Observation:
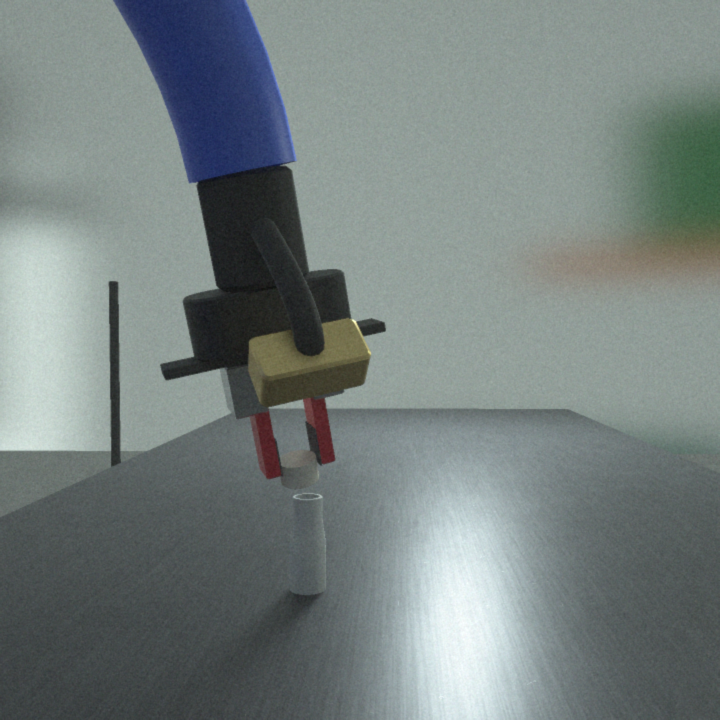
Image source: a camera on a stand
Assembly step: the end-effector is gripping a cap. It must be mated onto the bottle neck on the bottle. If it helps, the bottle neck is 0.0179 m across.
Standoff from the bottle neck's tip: 10 mm
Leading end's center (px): [300, 479]
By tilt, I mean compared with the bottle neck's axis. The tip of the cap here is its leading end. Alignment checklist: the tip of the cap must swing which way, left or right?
left
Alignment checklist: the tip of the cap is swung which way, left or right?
right
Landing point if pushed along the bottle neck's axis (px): [300, 497]
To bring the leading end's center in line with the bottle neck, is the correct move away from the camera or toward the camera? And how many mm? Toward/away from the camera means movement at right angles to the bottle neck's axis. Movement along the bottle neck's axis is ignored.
Hard to tell from this view: probably between 7 mm toward and 5 mm away. I'd look again from closer, or from another side.
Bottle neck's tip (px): [307, 496]
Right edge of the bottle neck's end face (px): [322, 496]
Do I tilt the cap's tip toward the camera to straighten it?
Yes.
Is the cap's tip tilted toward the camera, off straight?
No.
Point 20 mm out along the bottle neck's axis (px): [307, 463]
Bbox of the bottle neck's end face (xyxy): [292, 493, 322, 499]
